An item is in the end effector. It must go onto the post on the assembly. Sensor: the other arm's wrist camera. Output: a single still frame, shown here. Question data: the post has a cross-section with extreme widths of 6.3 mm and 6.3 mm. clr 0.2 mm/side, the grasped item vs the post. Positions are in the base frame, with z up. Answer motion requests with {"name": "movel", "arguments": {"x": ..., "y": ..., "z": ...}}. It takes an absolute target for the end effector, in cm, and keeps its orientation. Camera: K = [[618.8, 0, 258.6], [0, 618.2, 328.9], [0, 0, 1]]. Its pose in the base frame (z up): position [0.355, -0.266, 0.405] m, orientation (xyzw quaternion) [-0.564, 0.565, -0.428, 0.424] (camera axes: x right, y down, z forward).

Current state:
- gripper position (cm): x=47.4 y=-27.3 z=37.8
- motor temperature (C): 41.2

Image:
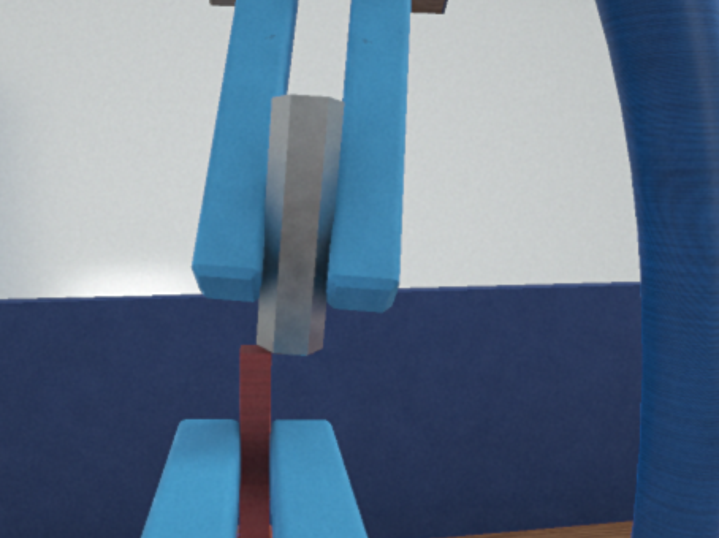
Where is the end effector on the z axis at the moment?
37.8 cm
